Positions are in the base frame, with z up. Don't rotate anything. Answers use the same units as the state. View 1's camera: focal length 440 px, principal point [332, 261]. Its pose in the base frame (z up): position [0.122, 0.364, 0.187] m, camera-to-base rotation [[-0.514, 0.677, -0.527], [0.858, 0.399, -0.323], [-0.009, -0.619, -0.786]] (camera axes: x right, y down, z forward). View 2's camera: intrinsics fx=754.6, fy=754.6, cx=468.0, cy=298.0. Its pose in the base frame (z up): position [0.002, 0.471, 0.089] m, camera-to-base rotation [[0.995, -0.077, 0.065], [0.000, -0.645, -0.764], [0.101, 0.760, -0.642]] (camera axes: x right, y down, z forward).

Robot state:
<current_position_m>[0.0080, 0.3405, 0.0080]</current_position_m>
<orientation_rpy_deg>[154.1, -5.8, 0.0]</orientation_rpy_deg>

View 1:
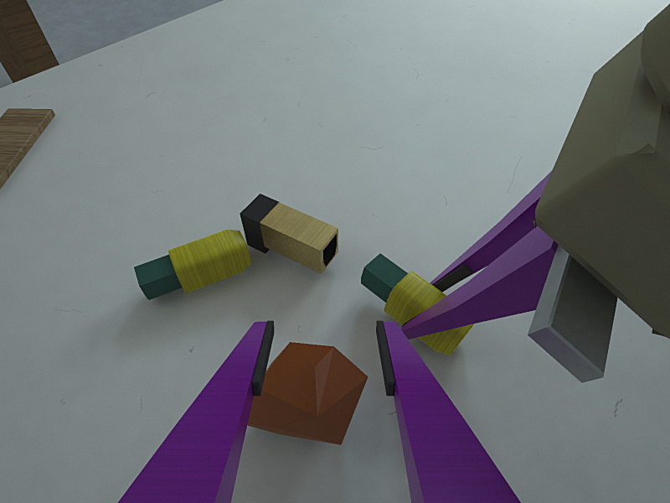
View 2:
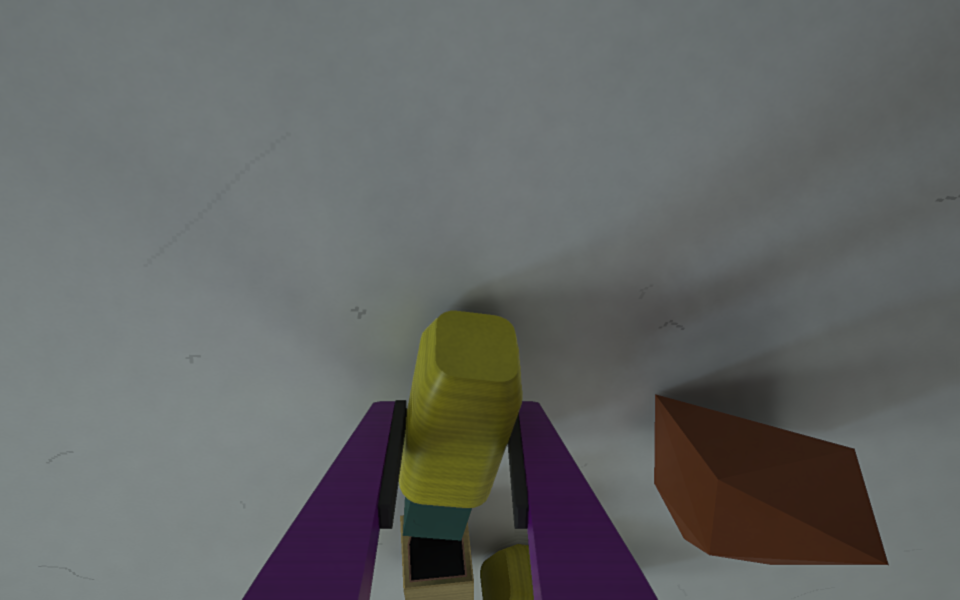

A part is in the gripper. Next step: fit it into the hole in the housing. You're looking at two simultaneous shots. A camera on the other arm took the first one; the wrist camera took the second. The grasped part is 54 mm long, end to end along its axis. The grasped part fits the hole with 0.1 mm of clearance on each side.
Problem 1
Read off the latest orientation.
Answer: [154.1, -5.8, 0.0]
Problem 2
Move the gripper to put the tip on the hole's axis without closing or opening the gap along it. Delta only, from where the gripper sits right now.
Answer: [0.0000, 0.0000, 0.0000]
